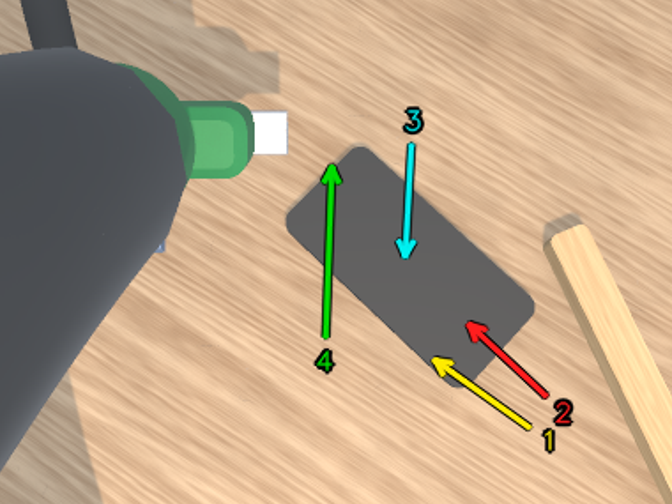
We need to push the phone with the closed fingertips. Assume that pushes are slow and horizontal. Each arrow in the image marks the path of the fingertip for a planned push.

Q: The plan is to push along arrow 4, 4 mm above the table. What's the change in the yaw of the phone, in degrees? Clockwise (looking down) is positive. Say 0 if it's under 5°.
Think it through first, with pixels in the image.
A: The push goes from [325, 336] to [331, 167].
In the image, it goes mostly up.
The center of mass is at [408, 264].
The push's line passes left of the center of mass.
Pushing up, left of the center of mass, turns it clockwise.
Answer: 29
